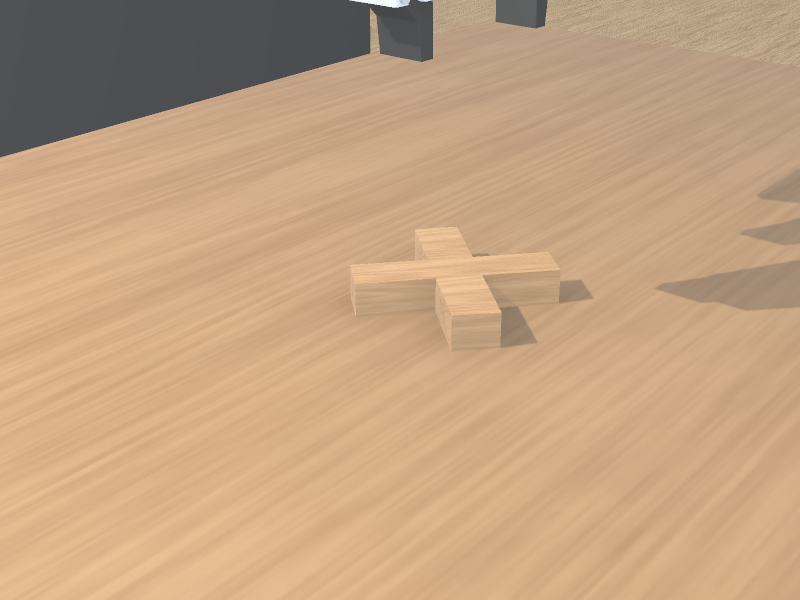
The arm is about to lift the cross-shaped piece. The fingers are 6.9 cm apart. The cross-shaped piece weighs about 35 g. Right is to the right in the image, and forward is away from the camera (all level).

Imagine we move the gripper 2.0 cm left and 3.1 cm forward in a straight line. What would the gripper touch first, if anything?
Nothing
